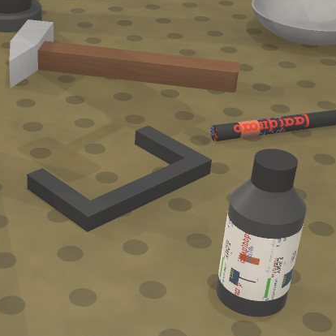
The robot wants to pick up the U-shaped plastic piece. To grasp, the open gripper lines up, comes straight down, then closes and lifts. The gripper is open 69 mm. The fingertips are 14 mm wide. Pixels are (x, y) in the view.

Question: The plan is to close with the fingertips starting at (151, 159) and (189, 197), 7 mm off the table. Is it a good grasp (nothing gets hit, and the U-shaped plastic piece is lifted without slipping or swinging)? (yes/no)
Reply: yes
